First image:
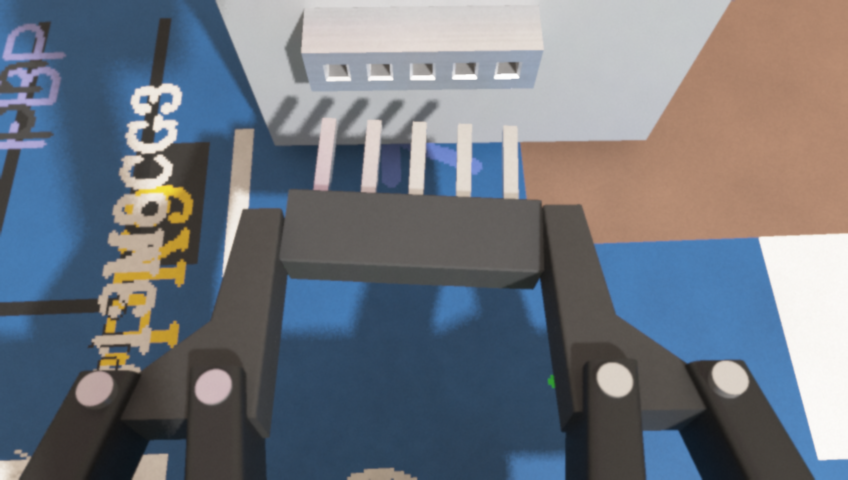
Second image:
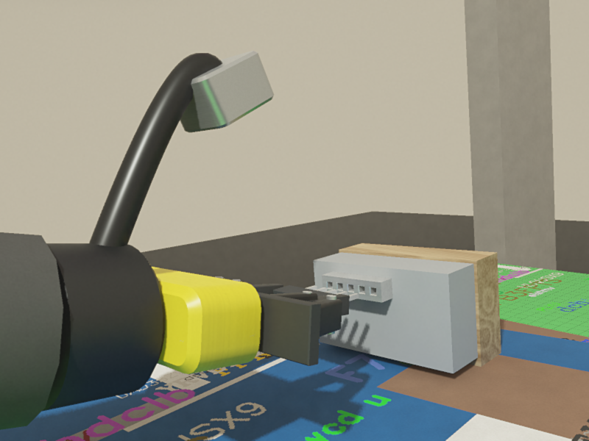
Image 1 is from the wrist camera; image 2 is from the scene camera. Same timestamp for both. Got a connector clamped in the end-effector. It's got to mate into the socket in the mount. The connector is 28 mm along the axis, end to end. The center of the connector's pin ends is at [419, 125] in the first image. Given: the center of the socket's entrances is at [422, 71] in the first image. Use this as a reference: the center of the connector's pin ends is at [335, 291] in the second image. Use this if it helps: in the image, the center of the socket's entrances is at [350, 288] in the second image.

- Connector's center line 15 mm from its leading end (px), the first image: [415, 201]
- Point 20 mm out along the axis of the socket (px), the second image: [327, 296]
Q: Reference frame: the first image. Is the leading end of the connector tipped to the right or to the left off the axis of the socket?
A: Right
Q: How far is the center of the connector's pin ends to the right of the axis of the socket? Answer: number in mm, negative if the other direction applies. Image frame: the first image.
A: -1
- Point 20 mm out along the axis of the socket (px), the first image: [424, 165]
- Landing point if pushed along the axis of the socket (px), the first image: [418, 68]
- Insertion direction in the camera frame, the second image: [0.70, -0.14, 0.70]
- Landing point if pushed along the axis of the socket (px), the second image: [349, 286]
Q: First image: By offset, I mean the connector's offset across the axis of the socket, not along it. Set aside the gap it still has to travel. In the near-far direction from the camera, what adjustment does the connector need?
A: Move it farther from the camera.
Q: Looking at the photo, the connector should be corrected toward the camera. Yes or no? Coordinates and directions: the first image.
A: No
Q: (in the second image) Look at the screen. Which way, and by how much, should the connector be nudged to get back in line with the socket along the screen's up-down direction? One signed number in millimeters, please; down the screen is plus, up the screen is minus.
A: +1 mm
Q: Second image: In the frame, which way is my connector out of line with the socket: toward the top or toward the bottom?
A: top
